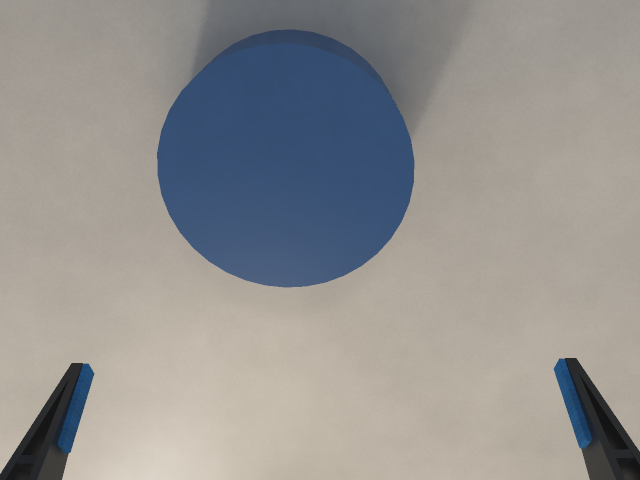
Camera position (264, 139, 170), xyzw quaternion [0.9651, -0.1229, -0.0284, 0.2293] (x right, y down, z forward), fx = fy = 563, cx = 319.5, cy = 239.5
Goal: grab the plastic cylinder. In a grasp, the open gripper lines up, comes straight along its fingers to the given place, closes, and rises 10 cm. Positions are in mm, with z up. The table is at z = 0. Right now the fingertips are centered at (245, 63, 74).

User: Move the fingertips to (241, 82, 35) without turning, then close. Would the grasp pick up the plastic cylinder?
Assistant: No
